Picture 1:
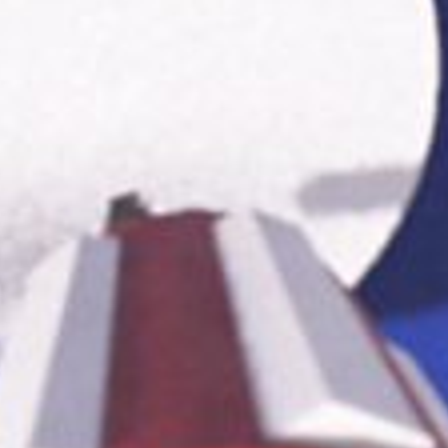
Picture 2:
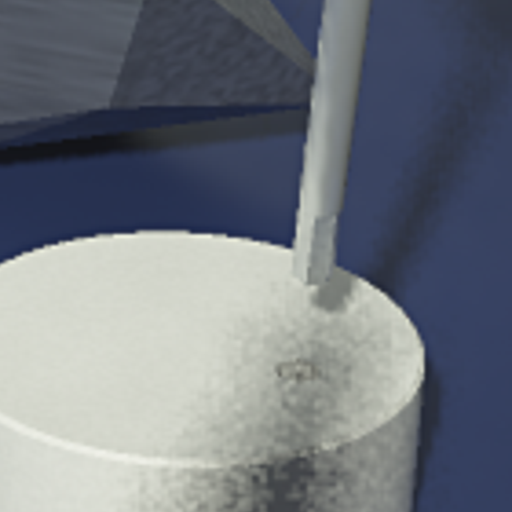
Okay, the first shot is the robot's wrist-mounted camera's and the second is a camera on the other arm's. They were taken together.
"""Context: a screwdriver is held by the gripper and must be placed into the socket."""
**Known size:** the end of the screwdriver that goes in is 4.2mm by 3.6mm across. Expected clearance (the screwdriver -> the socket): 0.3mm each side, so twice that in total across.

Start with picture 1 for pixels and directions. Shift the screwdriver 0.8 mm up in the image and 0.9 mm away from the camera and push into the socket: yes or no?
No. Tilt the screwdriver's rear end 5° up in the image and 21° away from the camera, pivoting on its tip. Turn it 18° counterclockwise, as seen from its rear end. Then make that move, and slide it straight in.
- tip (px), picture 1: (176, 222)
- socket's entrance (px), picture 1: (132, 219)
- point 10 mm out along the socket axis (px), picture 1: (180, 210)
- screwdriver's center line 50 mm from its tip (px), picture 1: (184, 302)
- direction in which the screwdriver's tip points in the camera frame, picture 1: [-0.05, -0.10, 0.99]
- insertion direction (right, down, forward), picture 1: [-0.38, 0.05, 0.92]
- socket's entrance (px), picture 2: (298, 370)
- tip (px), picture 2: (312, 272)
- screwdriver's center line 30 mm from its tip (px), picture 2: (341, 50)
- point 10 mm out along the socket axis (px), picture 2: (304, 278)
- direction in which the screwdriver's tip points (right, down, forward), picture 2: [-0.10, 0.73, 0.68]
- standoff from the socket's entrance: 11.2 mm
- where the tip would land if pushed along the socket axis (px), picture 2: (304, 376)
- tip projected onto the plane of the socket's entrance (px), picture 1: (123, 231)

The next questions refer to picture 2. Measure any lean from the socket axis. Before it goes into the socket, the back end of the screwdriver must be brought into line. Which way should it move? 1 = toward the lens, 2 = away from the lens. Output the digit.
2
